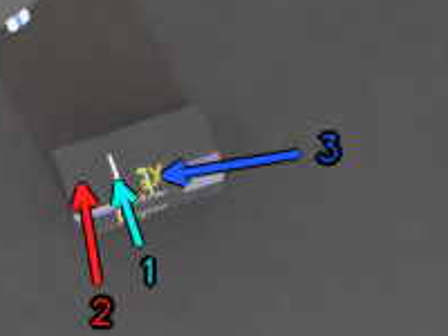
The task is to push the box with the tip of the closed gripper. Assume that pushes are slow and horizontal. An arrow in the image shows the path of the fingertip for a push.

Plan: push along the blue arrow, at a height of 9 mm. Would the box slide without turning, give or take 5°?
Yes
